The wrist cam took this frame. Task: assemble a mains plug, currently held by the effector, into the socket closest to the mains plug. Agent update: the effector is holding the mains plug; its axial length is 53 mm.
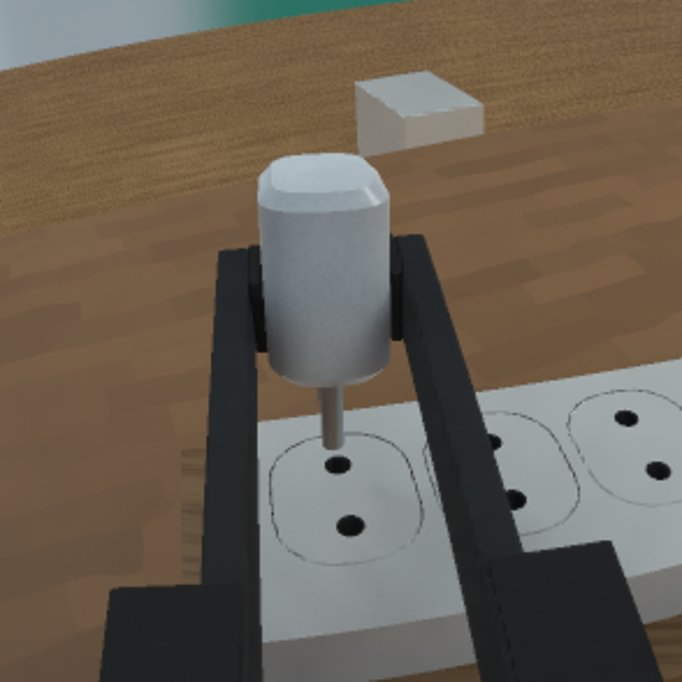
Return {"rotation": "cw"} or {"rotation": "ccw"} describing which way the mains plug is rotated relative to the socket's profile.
{"rotation": "cw"}
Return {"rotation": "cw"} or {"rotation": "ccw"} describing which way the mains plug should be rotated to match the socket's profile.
{"rotation": "ccw"}
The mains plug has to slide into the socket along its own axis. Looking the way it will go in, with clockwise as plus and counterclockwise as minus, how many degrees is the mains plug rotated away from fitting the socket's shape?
+4°
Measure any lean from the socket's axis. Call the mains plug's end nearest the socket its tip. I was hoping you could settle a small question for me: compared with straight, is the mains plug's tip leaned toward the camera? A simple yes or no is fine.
Yes
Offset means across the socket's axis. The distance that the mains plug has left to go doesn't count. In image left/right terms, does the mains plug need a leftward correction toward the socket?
No
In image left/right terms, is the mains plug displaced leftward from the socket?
Yes
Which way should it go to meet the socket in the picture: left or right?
Right
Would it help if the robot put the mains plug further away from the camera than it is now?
No
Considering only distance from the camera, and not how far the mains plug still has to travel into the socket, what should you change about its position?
Move it closer to the camera
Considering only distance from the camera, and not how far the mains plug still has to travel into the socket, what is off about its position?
It is too far from the camera
